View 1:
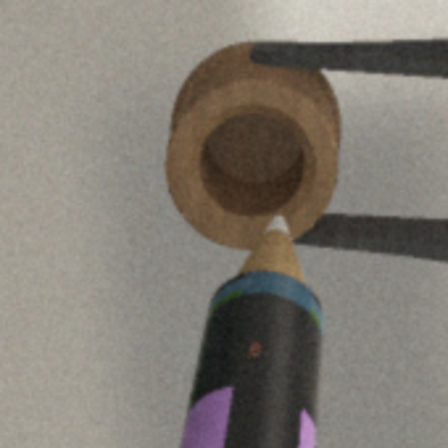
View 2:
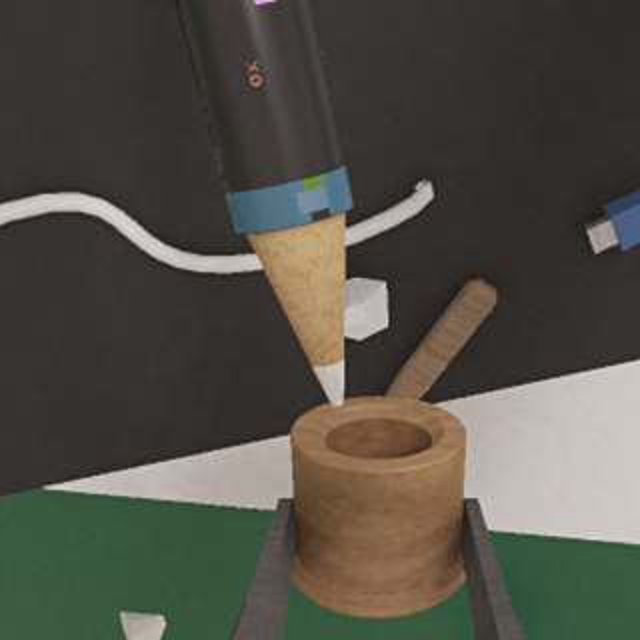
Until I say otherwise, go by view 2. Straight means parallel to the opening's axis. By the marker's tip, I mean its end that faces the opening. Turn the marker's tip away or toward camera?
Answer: away

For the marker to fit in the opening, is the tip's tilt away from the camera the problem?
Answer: No

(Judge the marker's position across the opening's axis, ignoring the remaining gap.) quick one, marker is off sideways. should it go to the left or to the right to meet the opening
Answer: to the right

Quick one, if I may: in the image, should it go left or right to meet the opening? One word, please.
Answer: right

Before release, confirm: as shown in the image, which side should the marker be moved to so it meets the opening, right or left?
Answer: Right

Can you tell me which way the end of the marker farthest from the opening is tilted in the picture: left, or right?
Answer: Left

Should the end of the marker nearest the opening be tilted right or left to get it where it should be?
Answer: left

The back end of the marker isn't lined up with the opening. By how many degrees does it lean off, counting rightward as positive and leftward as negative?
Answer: -11°

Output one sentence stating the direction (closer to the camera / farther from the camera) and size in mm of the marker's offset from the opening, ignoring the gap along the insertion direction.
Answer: The marker is 5.3 mm closer to the camera.
